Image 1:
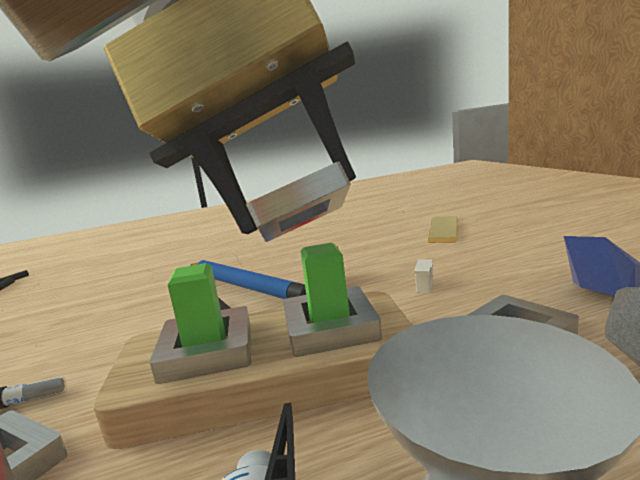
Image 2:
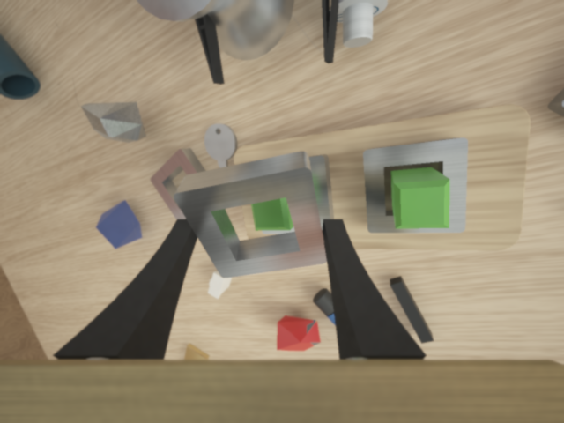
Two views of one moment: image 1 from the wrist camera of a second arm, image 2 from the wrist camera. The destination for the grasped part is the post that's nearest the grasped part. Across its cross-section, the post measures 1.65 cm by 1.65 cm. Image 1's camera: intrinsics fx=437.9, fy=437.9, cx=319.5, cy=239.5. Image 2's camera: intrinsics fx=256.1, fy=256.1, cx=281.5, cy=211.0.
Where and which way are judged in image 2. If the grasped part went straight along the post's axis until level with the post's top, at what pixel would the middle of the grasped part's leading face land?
(278, 201)

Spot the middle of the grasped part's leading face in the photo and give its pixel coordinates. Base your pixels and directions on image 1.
(304, 216)

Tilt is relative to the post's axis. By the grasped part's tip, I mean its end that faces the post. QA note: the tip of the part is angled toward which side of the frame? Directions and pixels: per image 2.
Left

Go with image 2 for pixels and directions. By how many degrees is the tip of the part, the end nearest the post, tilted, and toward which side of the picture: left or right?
19.1° to the left

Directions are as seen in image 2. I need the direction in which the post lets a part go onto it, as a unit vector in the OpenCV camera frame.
[0.35, -0.26, 0.90]

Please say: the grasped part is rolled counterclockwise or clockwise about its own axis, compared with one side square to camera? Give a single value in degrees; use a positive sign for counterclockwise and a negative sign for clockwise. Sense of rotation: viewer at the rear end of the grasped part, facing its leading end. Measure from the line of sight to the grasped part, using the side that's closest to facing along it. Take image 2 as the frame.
20.5

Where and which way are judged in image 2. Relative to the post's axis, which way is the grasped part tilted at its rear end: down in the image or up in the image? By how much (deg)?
Down, 22.4°

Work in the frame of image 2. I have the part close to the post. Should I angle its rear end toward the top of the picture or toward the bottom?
Top

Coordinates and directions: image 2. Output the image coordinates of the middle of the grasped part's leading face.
(260, 212)

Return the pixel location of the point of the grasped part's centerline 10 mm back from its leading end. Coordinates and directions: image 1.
(294, 195)

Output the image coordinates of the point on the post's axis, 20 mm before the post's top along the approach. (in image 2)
(244, 228)

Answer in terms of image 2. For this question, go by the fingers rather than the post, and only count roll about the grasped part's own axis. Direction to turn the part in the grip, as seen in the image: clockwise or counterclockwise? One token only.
clockwise

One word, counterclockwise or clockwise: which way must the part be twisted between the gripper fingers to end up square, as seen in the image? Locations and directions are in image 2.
clockwise

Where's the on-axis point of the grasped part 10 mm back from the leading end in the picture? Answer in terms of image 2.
(258, 232)

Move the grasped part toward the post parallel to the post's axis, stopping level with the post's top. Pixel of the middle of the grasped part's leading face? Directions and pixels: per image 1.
(309, 253)

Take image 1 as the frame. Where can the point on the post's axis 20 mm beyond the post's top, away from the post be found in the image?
(314, 204)

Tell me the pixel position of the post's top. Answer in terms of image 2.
(267, 213)

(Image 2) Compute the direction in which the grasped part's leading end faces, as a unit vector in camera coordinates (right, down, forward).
[0.00, -0.62, 0.78]

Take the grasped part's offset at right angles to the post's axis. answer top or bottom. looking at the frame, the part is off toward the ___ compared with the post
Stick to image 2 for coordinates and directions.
top

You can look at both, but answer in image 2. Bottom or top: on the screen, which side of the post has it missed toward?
top

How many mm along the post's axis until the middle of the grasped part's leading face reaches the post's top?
16.7 mm

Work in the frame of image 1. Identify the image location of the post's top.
(320, 248)

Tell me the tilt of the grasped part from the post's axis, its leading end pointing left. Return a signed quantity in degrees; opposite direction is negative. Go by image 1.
-18.3

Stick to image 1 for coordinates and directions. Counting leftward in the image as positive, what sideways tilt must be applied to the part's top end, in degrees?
-18.3°
